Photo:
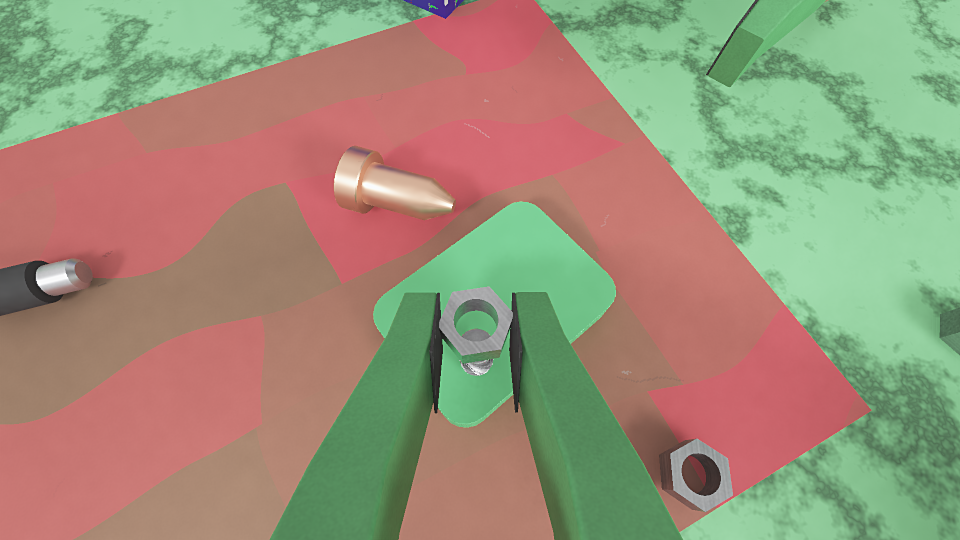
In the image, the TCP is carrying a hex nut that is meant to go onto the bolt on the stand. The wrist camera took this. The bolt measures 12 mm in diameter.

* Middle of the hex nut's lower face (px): [476, 330]
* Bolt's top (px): [476, 345]
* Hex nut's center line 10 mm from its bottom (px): [476, 320]
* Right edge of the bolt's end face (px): [494, 345]
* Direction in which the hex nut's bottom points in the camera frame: [-0.01, 0.41, 0.91]
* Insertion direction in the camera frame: [-0.01, 0.41, 0.91]
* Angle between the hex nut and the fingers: 57 degrees
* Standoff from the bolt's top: 6.3 mm
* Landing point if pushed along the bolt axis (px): [476, 336]

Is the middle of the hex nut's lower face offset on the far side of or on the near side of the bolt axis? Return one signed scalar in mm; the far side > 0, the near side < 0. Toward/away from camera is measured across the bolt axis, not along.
+3.1
